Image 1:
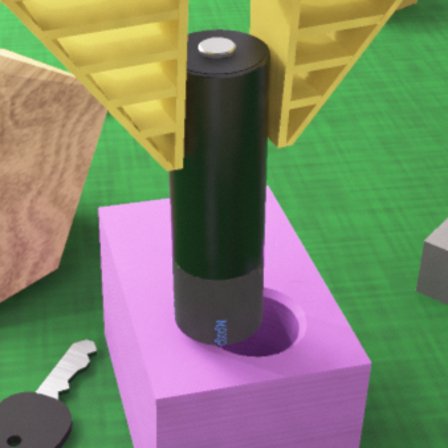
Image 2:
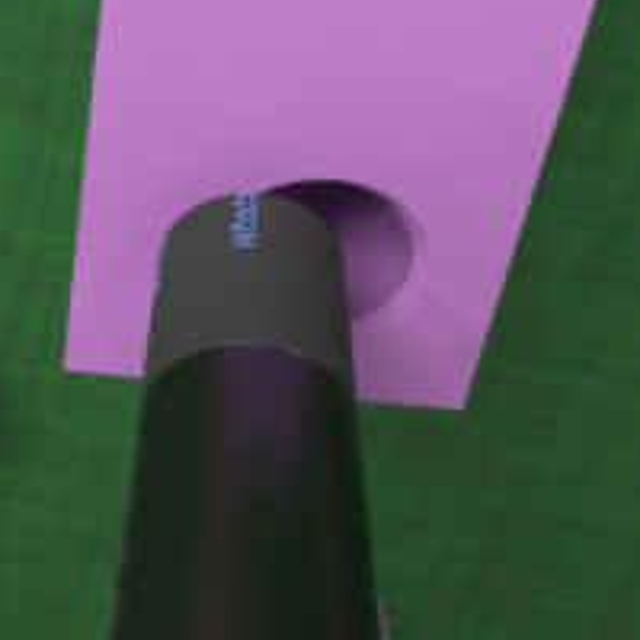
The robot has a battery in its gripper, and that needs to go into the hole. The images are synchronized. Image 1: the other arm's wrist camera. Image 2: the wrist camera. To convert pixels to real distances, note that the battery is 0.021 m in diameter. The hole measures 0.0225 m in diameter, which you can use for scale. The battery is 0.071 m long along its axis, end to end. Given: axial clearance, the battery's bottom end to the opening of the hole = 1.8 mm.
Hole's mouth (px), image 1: (252, 319)
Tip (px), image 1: (218, 315)
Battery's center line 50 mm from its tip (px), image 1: (217, 137)
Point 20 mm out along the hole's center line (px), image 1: (256, 252)
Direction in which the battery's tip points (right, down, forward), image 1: [0.04, 0.83, 0.56]
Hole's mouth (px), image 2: (319, 267)
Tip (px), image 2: (251, 263)
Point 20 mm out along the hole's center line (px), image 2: (337, 424)
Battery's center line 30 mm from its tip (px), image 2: (246, 535)
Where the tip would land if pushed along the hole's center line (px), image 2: (250, 251)
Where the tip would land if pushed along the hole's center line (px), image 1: (218, 321)

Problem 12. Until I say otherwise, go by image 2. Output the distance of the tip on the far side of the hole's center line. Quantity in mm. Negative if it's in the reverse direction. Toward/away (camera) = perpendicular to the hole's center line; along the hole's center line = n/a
-3.0

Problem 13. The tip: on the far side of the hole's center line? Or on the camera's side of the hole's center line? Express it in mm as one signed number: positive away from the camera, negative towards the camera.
-3.0

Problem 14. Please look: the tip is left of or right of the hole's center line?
Left

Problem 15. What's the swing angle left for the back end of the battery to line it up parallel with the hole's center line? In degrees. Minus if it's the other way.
-2

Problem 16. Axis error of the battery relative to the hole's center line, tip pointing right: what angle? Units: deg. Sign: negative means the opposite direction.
2
